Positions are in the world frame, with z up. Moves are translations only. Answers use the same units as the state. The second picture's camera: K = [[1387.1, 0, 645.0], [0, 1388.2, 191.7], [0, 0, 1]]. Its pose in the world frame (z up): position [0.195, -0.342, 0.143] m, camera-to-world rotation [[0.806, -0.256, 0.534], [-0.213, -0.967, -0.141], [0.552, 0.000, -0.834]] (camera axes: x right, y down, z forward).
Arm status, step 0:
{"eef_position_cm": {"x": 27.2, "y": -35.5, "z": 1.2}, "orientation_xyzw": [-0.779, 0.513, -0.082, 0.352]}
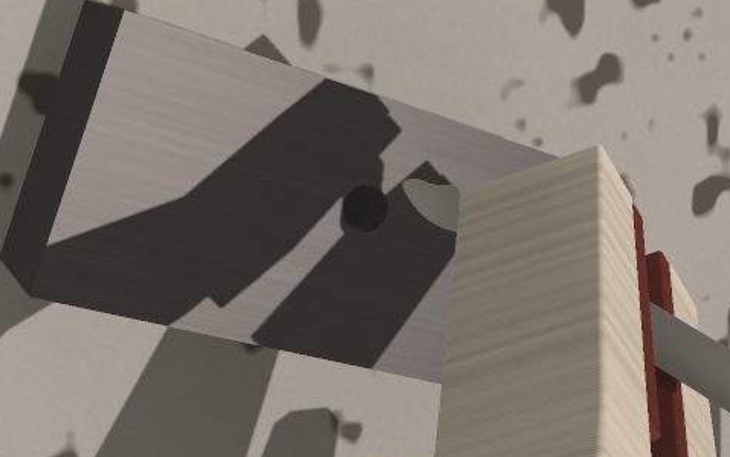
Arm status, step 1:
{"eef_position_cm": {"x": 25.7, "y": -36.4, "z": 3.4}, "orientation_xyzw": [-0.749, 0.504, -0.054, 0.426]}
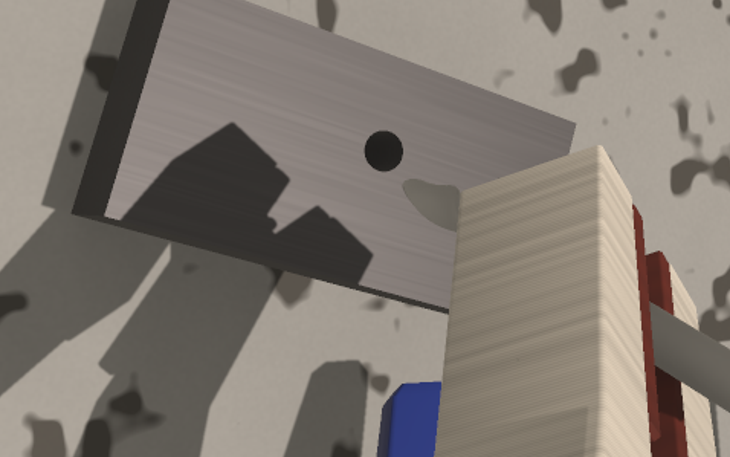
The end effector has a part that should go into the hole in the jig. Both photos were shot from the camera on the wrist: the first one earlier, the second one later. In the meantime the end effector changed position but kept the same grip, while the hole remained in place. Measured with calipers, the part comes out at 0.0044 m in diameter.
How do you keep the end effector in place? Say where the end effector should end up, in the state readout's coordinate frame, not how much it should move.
{"x": 25.7, "y": -36.4, "z": 3.4}
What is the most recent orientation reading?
[-0.749, 0.504, -0.054, 0.426]
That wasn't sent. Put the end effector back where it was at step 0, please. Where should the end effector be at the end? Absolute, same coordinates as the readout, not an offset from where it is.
{"x": 27.2, "y": -35.5, "z": 1.2}
